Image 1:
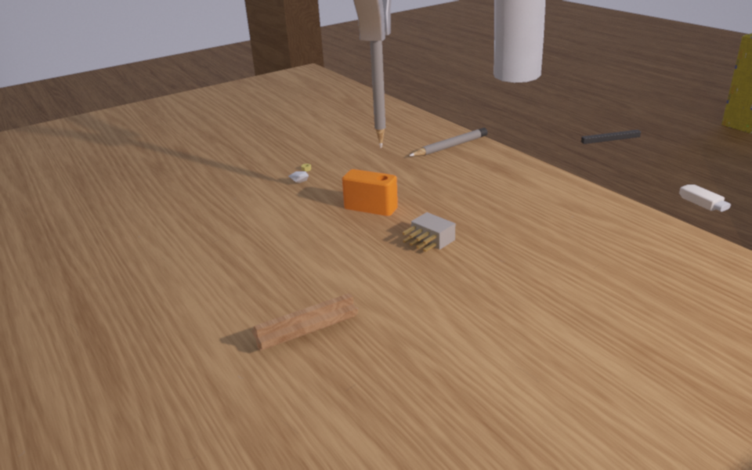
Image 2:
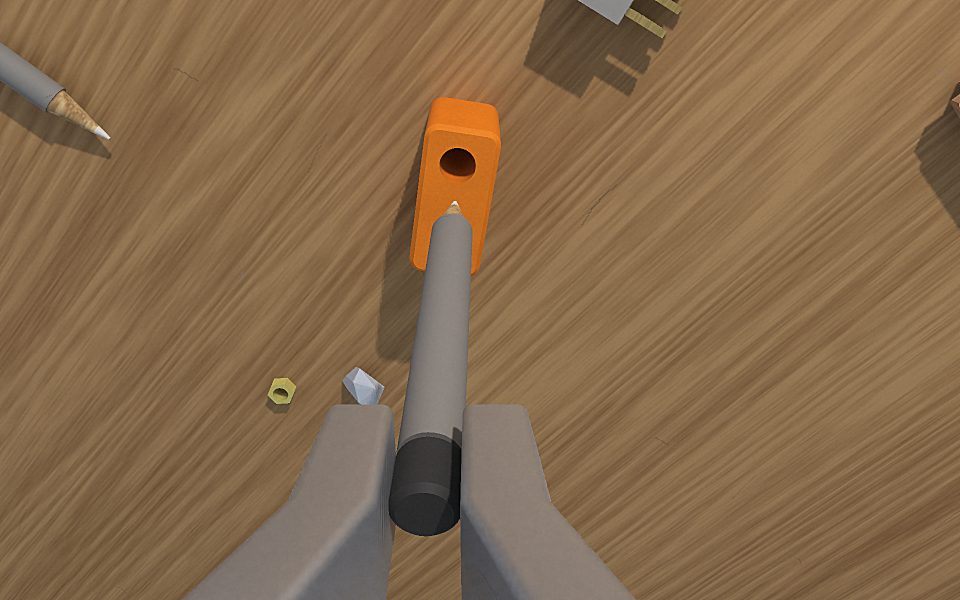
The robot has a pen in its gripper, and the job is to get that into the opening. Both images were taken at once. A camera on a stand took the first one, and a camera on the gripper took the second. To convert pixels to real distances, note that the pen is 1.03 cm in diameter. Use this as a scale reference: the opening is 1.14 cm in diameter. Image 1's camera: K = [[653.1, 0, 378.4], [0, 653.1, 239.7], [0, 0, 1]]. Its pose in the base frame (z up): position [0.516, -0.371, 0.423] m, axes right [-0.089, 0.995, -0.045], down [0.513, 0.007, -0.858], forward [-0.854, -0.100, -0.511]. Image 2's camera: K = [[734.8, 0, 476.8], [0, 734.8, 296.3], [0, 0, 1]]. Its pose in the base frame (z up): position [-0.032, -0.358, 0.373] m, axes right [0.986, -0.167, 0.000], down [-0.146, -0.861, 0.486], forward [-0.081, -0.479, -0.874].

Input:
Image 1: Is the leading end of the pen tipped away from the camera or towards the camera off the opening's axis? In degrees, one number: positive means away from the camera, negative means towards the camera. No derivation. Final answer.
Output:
-1
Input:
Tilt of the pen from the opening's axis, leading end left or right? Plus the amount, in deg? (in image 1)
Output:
0°
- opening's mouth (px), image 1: [382, 177]
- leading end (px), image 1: [381, 147]
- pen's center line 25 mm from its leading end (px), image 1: [379, 122]
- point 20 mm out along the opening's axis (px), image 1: [381, 158]
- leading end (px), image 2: [455, 202]
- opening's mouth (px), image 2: [457, 165]
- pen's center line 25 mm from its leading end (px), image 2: [451, 241]
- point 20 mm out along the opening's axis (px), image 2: [455, 188]
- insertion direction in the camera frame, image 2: [0.00, -0.49, 0.87]
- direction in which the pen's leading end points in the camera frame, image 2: [0.01, -0.49, 0.87]
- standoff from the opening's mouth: 31 mm
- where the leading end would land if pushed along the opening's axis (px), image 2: [457, 164]
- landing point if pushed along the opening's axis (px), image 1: [382, 178]
